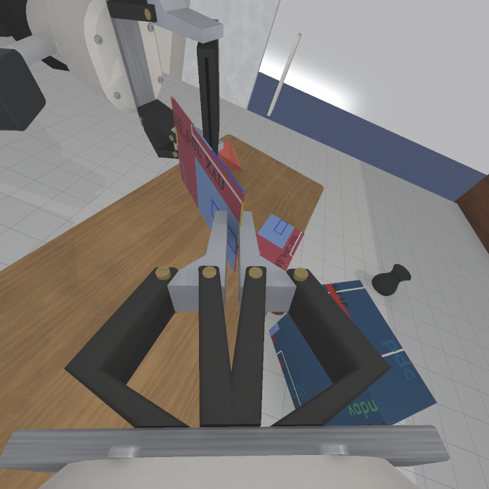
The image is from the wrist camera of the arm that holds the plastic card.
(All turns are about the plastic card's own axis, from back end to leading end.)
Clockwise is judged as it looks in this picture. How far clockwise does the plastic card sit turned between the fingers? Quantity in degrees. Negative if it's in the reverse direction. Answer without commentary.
3
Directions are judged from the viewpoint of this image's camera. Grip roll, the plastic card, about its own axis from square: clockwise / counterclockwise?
Clockwise
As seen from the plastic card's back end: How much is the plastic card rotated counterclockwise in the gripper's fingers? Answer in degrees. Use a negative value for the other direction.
-3
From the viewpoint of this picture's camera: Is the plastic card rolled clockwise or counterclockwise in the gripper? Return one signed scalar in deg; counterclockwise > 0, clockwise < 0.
-3
